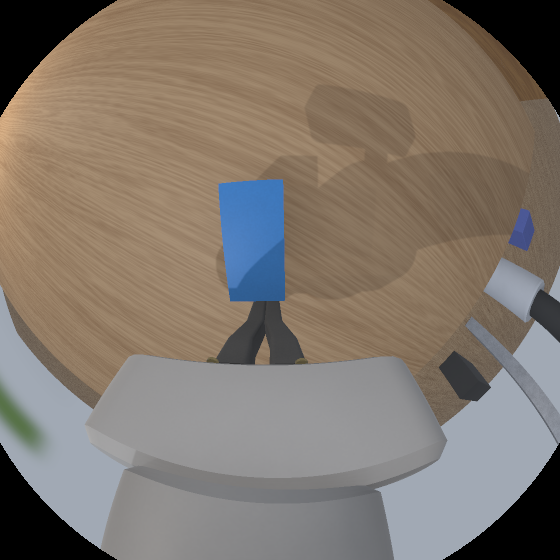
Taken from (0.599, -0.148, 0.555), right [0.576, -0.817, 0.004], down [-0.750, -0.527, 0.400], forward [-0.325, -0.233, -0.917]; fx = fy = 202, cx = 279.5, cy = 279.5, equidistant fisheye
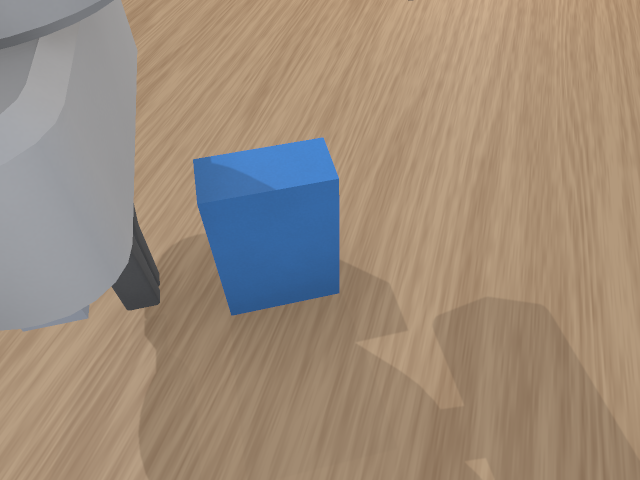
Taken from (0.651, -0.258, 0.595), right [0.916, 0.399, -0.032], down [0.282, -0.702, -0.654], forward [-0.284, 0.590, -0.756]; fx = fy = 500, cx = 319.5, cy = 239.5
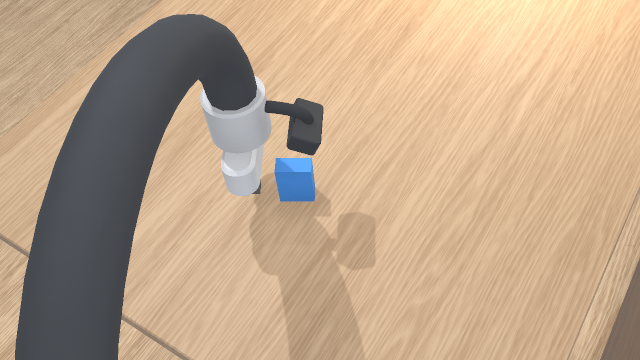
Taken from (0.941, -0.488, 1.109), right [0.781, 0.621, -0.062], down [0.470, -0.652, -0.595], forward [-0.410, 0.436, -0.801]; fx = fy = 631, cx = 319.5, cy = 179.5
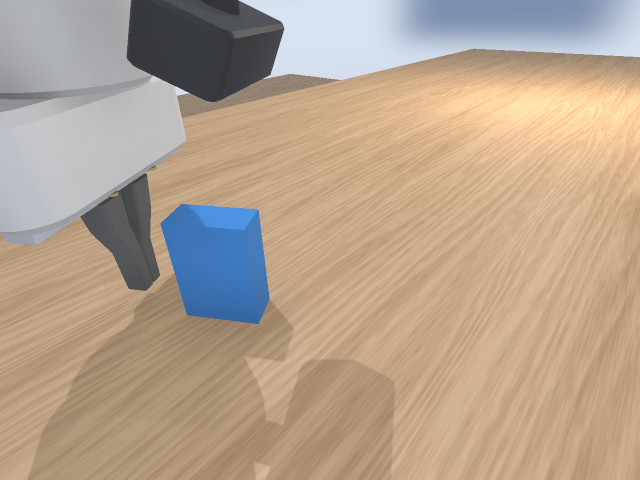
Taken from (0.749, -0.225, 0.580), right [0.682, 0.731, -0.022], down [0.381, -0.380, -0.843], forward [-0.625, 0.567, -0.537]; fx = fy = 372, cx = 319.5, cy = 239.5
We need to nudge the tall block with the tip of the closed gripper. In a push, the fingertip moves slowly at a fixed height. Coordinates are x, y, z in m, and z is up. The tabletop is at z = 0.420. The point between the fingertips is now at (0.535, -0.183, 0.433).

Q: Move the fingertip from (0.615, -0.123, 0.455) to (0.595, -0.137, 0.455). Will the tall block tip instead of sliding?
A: No.
